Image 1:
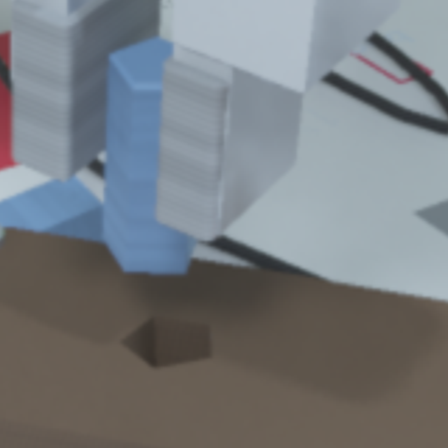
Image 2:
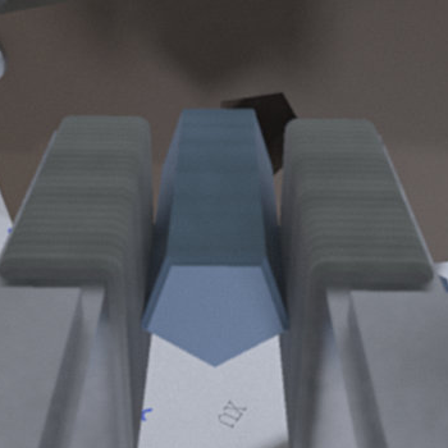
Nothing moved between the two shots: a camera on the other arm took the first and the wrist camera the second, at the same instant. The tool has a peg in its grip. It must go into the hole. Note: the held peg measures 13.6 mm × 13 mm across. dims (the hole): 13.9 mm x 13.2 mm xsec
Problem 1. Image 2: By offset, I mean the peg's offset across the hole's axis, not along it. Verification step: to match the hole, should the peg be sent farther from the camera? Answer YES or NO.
YES

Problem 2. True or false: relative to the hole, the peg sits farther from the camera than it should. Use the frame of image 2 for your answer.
False

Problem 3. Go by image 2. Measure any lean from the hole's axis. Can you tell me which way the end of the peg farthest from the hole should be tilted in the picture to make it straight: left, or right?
Left

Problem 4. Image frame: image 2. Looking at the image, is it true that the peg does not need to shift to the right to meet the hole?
No

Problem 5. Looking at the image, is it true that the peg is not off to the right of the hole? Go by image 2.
Yes

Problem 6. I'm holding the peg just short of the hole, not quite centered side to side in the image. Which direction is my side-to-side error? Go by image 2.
Leftward.

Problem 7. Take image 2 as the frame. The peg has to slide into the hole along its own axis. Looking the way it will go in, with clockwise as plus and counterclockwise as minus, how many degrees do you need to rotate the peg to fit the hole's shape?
-13°

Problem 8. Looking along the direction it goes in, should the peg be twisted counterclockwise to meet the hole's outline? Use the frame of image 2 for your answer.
Yes.

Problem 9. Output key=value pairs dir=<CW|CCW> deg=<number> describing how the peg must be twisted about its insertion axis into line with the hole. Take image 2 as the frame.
dir=CCW deg=13
